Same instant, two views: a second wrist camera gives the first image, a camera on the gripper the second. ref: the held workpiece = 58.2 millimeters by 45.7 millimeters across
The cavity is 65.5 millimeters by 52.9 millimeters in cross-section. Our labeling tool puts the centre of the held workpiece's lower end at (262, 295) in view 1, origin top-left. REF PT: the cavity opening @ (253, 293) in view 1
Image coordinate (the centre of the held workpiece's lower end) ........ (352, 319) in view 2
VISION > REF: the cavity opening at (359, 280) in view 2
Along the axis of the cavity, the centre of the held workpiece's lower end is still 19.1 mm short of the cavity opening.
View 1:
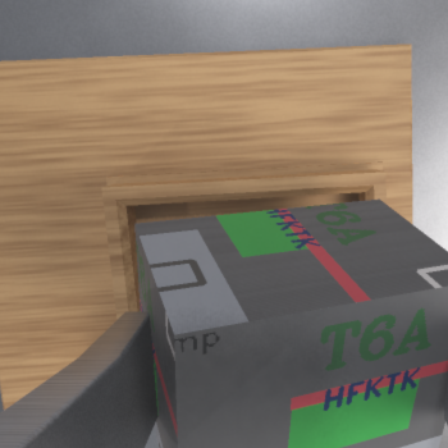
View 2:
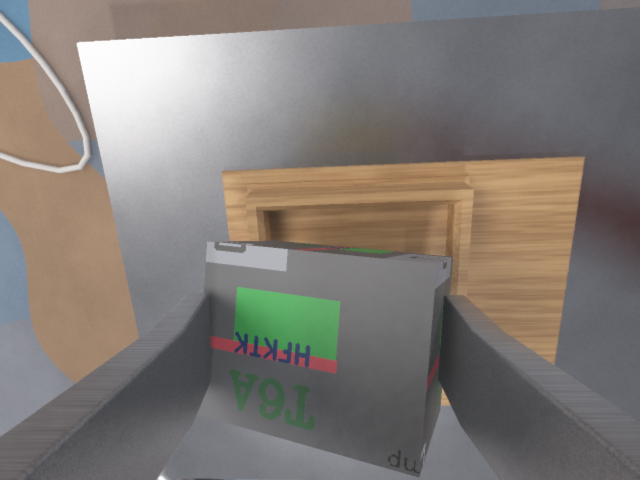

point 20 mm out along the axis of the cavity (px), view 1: (253, 316)
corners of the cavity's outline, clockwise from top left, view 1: (124, 206), (366, 192), (371, 373), (144, 391)
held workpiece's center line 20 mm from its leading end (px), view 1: (294, 345)
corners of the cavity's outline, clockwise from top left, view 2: (262, 212), (456, 205), (448, 343), (274, 345)
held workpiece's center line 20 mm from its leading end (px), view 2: (330, 331)
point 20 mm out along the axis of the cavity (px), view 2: (361, 306)
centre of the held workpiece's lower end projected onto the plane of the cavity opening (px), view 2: (351, 292)
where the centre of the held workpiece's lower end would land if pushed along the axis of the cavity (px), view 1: (262, 276)
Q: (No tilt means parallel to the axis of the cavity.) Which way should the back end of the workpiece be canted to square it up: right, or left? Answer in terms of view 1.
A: It should be canted left.
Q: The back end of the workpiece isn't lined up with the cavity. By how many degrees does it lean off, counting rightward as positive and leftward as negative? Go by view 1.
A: +19°
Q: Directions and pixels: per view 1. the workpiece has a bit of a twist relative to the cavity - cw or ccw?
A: cw
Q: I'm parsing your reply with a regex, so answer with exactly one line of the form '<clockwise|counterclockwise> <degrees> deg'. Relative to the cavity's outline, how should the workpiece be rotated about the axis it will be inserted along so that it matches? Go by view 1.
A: counterclockwise 3 deg
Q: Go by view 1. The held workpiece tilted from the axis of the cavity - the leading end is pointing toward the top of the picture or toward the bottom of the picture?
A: up
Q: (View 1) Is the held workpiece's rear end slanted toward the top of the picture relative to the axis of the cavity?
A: no
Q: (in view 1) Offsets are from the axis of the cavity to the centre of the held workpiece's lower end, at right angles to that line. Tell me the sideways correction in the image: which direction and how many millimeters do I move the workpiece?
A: Left, 2.5 mm
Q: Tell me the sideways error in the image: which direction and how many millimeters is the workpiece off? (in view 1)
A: Right, 2.5 mm
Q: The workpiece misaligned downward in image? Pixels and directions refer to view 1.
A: No
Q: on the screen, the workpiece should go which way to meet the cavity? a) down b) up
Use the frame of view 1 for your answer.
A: a
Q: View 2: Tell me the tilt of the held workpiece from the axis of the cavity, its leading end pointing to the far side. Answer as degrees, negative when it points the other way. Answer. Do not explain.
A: +20
